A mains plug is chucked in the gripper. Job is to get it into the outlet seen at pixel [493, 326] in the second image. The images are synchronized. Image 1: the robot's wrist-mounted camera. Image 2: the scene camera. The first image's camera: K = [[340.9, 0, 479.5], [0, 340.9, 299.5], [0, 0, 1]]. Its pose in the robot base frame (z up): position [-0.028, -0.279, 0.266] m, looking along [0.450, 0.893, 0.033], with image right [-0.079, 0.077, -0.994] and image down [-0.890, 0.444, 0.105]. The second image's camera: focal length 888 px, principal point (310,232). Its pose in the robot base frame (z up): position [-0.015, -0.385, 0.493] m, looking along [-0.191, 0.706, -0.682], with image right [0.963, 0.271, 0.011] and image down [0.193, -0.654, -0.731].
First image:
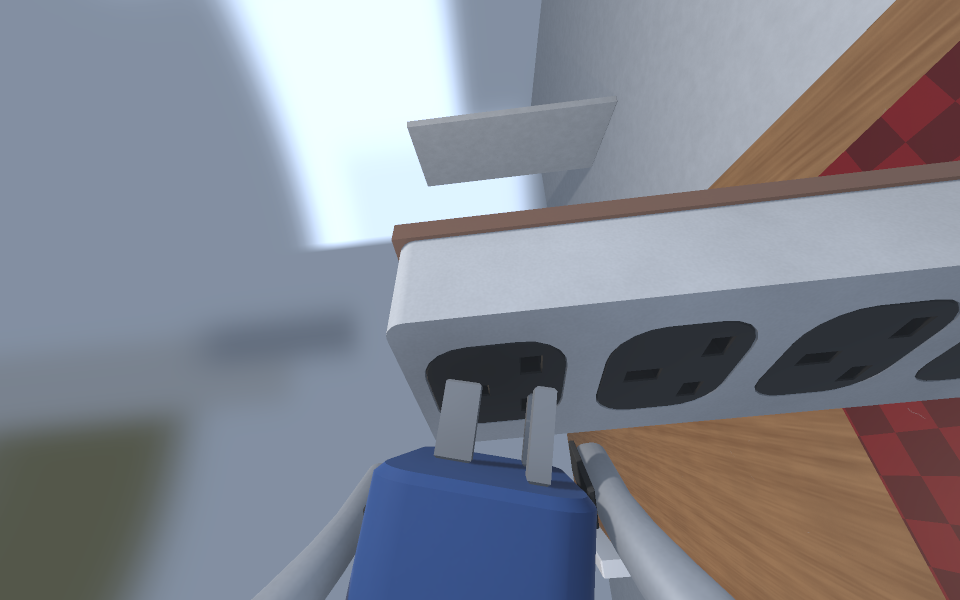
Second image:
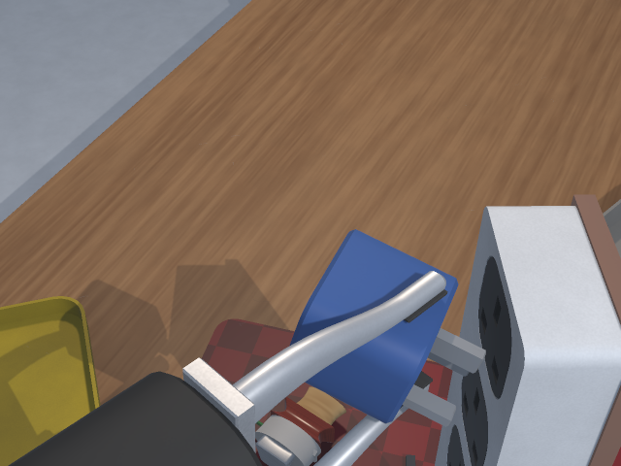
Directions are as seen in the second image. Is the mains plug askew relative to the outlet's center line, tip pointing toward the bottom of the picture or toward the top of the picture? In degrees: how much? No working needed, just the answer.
27 deg down
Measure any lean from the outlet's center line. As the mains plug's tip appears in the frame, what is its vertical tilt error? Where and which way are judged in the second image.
Tip tilted down
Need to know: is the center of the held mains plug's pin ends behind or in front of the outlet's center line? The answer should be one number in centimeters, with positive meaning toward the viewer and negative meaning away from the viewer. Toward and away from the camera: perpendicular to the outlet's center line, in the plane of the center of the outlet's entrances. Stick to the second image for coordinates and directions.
1.27
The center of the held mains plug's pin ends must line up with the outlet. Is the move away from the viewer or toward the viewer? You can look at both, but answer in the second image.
Away
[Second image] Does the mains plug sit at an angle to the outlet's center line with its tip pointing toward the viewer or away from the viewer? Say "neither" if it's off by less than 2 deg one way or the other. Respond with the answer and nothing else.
Toward
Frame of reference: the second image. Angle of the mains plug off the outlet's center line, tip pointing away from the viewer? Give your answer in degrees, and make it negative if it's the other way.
-5
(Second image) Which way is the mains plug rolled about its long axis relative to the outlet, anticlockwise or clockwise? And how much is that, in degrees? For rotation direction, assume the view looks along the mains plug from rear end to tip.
2 deg clockwise
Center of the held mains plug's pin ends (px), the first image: (497,386)
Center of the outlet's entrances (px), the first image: (498,389)
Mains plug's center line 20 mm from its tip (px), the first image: (485,483)
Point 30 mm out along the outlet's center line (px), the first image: (509,507)
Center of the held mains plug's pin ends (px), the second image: (472,375)
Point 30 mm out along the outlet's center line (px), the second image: (404,327)
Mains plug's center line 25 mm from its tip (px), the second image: (401,340)
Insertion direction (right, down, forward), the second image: [1.00, -0.01, 0.03]
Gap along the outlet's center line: 1.04 cm
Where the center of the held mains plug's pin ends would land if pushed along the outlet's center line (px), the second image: (504,375)
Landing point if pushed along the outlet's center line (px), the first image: (493,348)
